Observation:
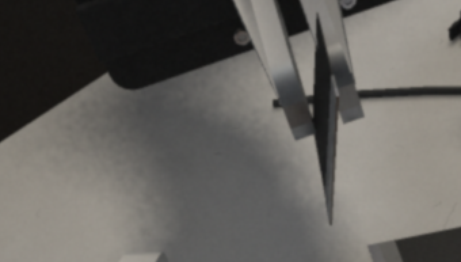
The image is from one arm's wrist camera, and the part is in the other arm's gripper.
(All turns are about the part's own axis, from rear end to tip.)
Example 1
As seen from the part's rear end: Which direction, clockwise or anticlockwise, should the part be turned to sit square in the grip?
clockwise
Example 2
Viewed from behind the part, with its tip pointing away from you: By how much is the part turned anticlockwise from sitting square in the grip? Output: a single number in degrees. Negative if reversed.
20
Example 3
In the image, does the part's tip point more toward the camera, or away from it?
toward
